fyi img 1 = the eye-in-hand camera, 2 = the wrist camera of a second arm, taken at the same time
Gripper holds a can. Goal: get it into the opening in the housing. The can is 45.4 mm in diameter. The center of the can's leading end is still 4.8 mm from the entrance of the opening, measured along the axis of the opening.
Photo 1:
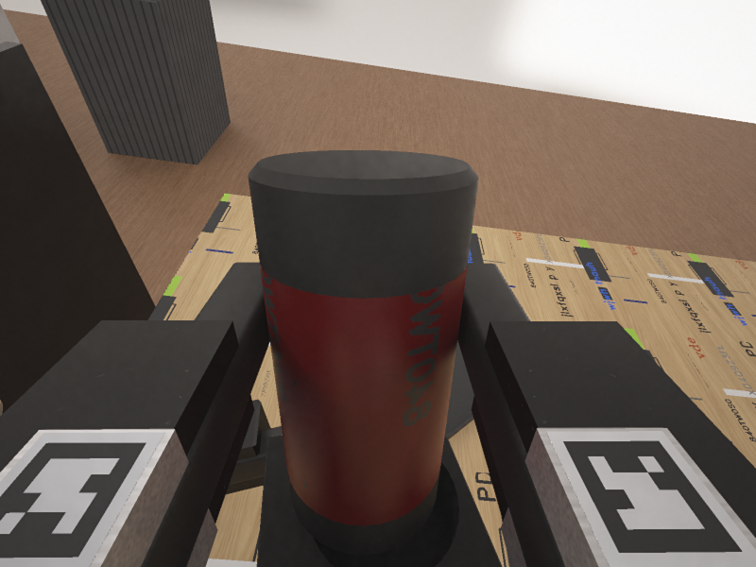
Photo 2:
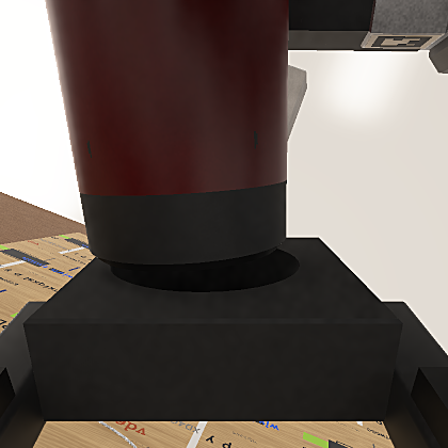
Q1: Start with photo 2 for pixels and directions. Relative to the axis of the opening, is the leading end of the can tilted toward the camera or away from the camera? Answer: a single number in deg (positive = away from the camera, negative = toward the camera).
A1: -1
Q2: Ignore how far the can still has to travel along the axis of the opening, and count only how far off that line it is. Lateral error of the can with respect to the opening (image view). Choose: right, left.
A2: Left
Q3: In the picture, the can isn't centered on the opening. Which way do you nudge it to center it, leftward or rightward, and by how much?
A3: Rightward, 4 mm
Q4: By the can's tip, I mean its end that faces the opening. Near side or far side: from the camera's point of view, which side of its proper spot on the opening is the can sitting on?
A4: Near side
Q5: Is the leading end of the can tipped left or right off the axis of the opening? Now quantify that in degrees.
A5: right, 3 degrees
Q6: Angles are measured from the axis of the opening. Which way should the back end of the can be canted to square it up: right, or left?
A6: It should be canted right.
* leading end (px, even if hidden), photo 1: x=364, y=479
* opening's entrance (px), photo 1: x=383, y=496
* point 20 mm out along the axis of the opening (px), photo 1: x=384, y=455
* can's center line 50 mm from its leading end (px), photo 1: x=364, y=349
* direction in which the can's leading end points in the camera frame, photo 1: [-0.02, 0.90, 0.43]
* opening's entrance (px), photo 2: x=205, y=260
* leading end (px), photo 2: x=189, y=247
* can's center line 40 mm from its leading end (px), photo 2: x=173, y=49
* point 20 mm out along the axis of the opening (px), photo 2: x=204, y=178
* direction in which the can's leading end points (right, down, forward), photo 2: [0.05, 0.92, 0.39]
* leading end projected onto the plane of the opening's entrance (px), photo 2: x=190, y=266
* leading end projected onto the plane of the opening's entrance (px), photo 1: x=364, y=488
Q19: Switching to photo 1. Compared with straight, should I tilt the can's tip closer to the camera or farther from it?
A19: Farther from the camera.
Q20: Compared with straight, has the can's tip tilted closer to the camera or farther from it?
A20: Closer to the camera.
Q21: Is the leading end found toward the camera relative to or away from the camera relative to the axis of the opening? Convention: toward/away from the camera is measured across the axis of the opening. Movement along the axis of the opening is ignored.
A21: away
